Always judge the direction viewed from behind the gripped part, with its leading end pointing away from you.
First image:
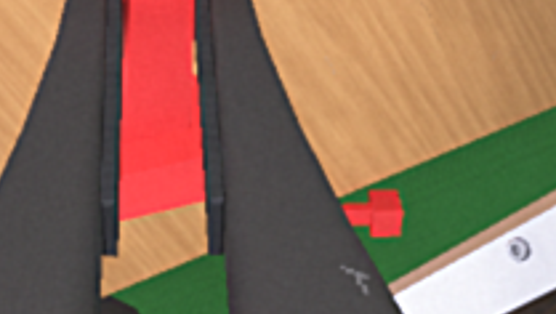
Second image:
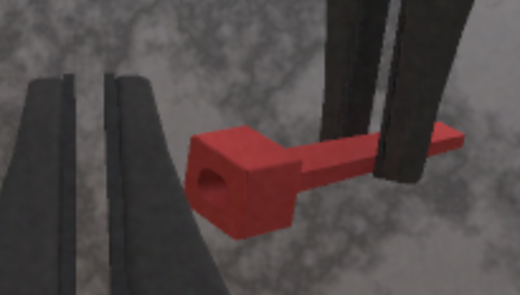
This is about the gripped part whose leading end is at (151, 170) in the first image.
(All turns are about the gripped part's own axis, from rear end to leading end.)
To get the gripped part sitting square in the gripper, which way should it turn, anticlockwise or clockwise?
clockwise

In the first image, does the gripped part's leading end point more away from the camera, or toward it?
away
